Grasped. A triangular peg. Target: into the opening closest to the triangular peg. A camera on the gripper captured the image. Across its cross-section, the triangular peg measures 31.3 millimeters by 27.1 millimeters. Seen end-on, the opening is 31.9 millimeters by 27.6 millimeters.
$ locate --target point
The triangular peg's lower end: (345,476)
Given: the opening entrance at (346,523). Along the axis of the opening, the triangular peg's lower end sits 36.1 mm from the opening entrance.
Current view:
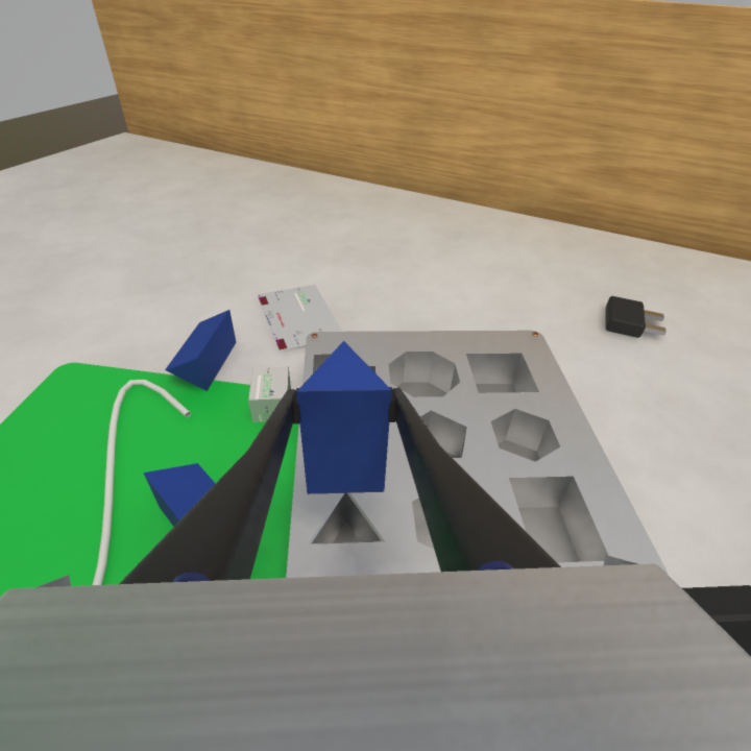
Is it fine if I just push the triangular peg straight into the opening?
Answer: Yes. It's lined up and straight, so guide it straight in.
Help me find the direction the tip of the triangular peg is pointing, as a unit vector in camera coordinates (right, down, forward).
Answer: [-0.03, 0.75, 0.66]
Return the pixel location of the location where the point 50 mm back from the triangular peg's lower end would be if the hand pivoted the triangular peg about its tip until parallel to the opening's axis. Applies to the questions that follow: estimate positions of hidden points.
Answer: (344,389)
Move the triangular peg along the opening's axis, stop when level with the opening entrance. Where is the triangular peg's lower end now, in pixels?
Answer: (346,522)
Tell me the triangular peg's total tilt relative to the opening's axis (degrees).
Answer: 0°
